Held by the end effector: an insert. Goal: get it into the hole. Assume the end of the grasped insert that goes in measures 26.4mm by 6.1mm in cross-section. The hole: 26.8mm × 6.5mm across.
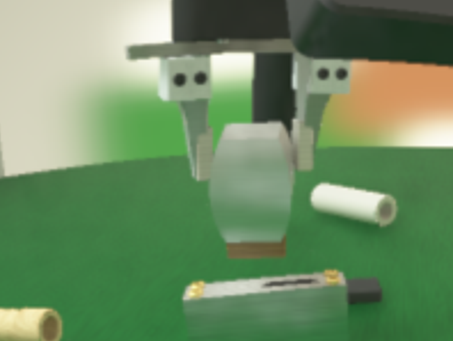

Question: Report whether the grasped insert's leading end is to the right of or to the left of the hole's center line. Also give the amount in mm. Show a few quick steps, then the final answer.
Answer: Leading end at (257, 254), hole at (289, 282)
Gap along the axis ≈ 12.0 mm
Pushed straight in, it lands at (259, 279)
Its miss has a component of 29.7 px left
Scale that way ≈ 2.21 px/mm
Offset = 29.7 / 2.21 = 13.4 mm
Answer: 13.4 mm left

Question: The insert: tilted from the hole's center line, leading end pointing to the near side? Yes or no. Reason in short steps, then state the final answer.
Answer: If it were straight, the insert would be seen about 74° from end-on
It's seen about 60° from end-on
Its back end leans 74 - 60 = 14° to the near side, so its leading end points to the far side
Answer: No
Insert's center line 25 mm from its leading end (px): (254, 205)
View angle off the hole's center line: 71°
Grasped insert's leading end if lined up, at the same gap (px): (287, 257)
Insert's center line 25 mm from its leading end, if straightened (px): (253, 200)
